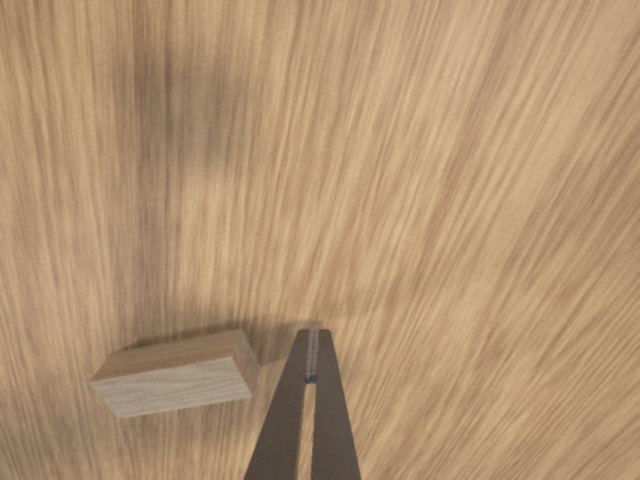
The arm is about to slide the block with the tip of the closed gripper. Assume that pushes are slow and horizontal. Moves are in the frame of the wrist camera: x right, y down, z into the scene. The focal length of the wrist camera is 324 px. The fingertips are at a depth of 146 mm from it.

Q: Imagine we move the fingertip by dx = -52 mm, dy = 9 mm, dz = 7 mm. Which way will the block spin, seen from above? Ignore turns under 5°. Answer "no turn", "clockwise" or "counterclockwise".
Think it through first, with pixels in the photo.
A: The push goes from [314, 332] to [204, 348].
In the photo, it goes mostly left.
The center of mass is at [178, 374].
The push's line passes above the center of mass.
Pushing left, above the center of mass, turns it counterclockwise.
Answer: counterclockwise
